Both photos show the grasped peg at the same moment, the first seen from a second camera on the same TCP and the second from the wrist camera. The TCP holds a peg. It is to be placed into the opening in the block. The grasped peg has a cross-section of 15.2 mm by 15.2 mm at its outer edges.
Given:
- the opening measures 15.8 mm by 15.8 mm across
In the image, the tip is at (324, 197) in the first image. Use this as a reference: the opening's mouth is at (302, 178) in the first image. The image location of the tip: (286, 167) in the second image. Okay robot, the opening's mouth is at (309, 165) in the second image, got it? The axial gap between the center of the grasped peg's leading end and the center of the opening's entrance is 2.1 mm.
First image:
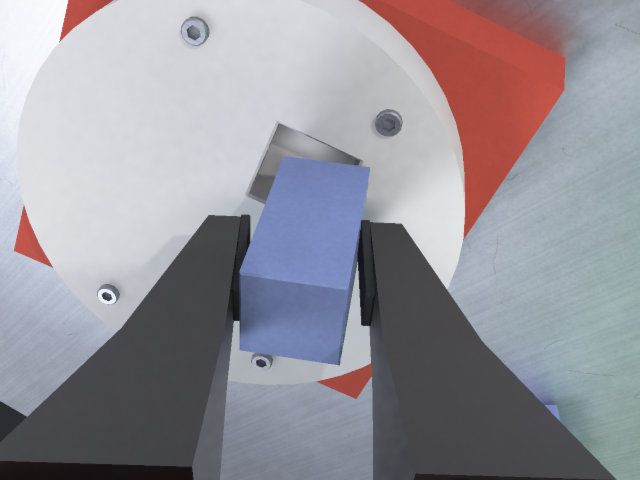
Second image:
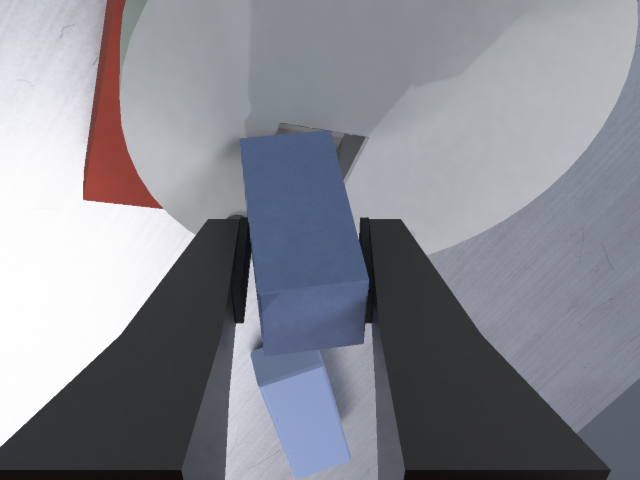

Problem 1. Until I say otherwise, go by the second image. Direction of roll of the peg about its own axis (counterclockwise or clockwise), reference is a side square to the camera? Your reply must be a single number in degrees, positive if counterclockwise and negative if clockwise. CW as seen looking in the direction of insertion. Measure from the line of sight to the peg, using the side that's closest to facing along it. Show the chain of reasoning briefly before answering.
Across its tip, its midline runs from (242, 171) to (329, 163)
Square to the camera, that would run from (243, 175) to (329, 159)
So it's rolled about 6° clockwise
Answer: -6

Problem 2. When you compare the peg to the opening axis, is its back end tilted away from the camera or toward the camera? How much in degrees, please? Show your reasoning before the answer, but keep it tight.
If it were straight, the peg would be seen about 45° from end-on
It's seen about 42° from end-on
Its back end leans 45 - 42 = 3° toward the camera, so its tip points away from the camera
Answer: toward, 3°

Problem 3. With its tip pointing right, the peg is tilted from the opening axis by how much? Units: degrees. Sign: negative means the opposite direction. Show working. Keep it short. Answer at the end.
Tip at (286, 167)
30 mm back along its center line: (311, 303)
If it were straight, that would be at (314, 309)
The difference has a component of 1.7 px left
At about 6.81 px/mm, that's 1.7 / 6.81 = 0.2 mm
Its back end leans asin(0.2 / 30) = 0° that way
Answer: 0

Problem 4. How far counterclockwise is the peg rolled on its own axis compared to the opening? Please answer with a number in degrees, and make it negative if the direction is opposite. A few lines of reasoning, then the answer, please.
Across its tip, its midline runs from (242, 171) to (329, 163)
Matched to the opening, that would run from (243, 160) to (327, 174)
So it's rolled about 19° counterclockwise
Answer: 19

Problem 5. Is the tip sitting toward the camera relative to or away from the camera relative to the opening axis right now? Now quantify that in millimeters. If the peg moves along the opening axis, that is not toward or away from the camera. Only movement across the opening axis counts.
toward, 2.7 mm

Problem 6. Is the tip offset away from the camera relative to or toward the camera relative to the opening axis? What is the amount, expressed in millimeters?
toward, 2.7 mm
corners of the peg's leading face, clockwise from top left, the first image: (283, 155), (370, 166), (362, 237), (281, 226)
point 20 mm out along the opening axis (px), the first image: (280, 237)
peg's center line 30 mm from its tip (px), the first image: (295, 306)
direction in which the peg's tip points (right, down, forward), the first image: [0.15, -0.58, 0.80]
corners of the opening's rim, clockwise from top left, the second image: (280, 125), (366, 138), (334, 200), (254, 190)
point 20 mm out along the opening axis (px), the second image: (329, 251)
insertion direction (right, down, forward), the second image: [-0.17, -0.76, 0.63]
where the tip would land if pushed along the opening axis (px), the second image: (284, 159)
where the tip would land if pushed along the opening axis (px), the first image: (325, 192)
